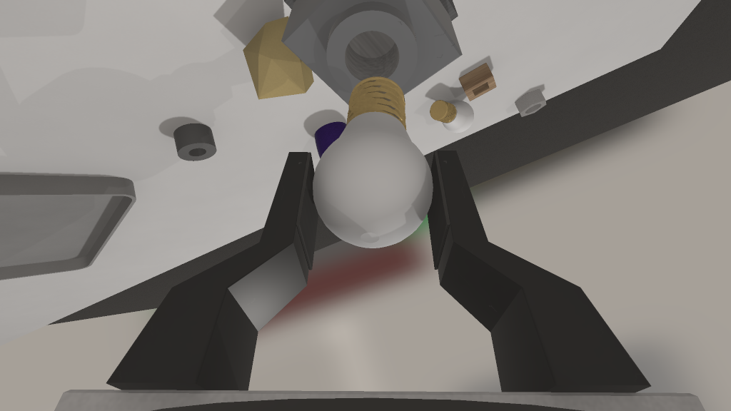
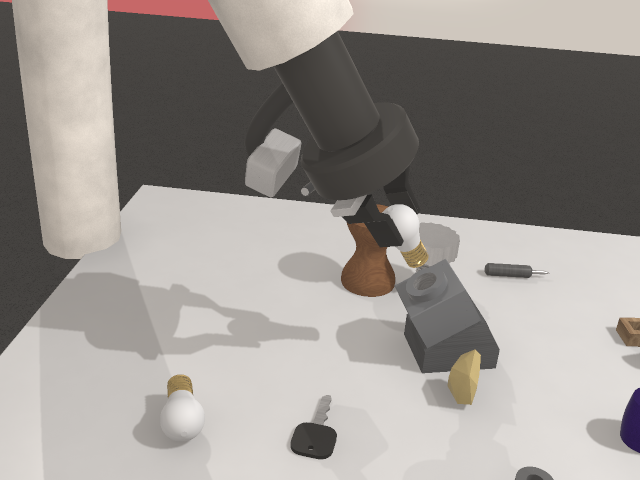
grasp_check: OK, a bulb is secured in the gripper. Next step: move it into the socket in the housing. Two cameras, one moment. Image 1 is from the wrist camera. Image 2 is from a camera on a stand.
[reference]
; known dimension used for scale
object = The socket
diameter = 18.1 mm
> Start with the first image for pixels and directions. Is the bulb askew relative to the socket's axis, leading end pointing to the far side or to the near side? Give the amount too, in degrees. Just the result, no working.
1° to the near side

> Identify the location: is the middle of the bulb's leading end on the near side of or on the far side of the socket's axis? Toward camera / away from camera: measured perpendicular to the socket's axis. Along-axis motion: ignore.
far side

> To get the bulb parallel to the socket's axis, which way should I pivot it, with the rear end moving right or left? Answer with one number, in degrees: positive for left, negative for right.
-3

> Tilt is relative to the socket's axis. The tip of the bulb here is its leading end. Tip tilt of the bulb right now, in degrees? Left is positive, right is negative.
-3°

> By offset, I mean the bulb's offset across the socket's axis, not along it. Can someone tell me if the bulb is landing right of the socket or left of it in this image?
It's landing right of it.
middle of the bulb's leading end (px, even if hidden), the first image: [377, 100]
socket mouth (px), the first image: [372, 58]
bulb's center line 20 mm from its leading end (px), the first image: [374, 145]
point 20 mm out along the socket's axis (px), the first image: [372, 92]
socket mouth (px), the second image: [424, 281]
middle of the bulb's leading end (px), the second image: [418, 260]
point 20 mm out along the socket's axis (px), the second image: [414, 261]
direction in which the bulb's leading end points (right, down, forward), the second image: [0.46, 0.71, 0.54]
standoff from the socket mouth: 19.8 mm
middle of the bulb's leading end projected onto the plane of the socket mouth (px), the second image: [428, 279]
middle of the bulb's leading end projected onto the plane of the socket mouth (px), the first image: [376, 65]
